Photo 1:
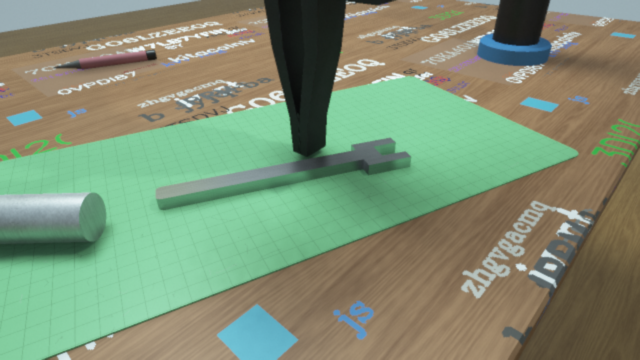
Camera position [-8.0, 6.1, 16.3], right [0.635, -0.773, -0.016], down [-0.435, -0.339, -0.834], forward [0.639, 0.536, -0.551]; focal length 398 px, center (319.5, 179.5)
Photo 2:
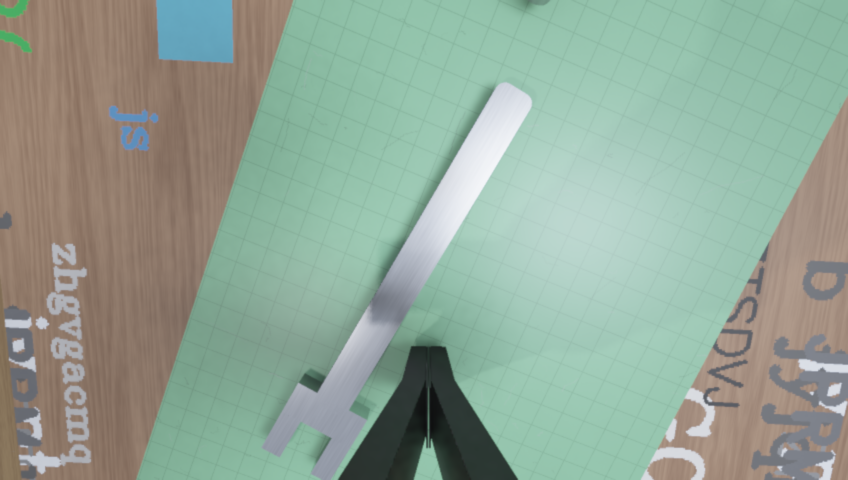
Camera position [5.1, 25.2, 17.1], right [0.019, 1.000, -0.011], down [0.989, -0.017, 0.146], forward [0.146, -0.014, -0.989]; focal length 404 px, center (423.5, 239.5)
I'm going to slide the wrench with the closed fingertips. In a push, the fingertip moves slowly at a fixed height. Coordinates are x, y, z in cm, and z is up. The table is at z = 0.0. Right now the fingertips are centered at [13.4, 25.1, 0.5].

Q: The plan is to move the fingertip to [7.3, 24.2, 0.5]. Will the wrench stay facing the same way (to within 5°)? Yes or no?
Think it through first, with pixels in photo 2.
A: The push goes from [428, 371] to [405, 234].
In photo 2, it goes mostly up.
The center of mass is at [389, 305].
The push's line passes right of the center of mass.
Pushing up, right of the center of mass, turns it counterclockwise.
Answer: No

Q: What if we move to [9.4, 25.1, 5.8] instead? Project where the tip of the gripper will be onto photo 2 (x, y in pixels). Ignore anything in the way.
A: [425, 327]
